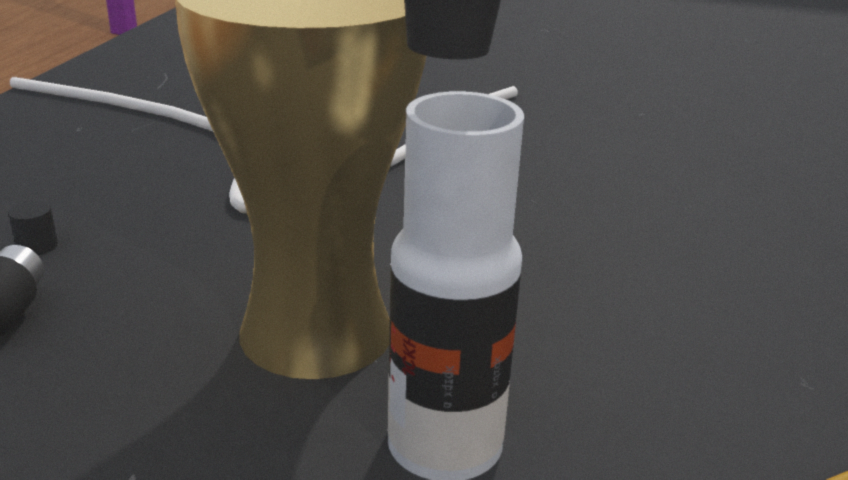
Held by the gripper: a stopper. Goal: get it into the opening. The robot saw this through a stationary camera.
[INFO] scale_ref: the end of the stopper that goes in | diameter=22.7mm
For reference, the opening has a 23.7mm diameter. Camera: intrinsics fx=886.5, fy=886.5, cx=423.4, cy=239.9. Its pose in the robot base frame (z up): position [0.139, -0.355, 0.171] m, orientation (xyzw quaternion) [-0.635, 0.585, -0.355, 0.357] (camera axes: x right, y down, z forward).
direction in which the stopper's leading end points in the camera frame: [-0.06, 0.88, 0.46]
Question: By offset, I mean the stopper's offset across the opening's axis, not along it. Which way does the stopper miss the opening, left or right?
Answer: left
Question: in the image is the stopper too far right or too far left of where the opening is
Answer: too far left
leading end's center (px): (448, 47)
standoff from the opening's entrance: 13.7 mm
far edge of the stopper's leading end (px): (449, 37)
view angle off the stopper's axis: 75°
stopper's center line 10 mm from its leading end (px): (451, 3)
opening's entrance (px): (465, 111)
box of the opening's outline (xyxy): [414, 94, 515, 131]
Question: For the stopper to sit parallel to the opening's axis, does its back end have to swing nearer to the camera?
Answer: yes
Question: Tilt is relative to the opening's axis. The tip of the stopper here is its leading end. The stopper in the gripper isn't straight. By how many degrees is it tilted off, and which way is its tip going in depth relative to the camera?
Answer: 2°, tip toward the camera
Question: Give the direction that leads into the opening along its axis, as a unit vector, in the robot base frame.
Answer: [0.00, 0.00, -1.00]
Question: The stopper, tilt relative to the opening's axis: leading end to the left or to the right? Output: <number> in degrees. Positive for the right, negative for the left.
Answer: -2
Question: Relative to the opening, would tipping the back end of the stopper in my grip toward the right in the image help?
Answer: No
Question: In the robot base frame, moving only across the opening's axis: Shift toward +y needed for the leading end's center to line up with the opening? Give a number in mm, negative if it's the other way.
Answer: -4.7
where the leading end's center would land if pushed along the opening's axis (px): (445, 104)
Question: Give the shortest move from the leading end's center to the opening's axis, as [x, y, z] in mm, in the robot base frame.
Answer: [-4.2, -4.7, 0.0]
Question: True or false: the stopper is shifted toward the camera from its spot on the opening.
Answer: False
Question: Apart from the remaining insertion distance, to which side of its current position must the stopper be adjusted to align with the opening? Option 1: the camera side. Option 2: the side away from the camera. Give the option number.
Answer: 1
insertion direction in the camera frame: [-0.03, 0.87, 0.49]
